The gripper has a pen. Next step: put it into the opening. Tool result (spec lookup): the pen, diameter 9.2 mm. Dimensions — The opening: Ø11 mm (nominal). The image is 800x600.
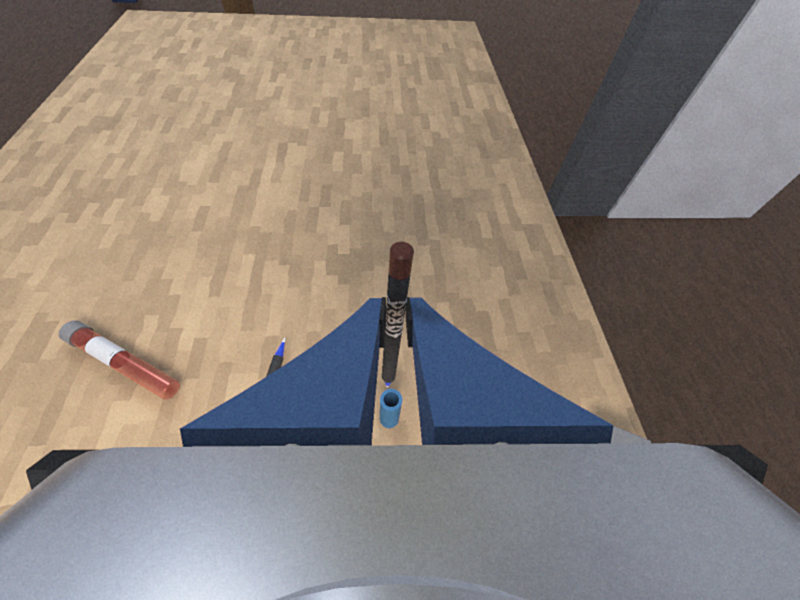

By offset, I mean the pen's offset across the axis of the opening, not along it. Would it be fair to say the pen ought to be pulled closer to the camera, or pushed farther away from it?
pulled

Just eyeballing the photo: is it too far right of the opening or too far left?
It's too far left.

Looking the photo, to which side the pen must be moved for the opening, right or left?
Right
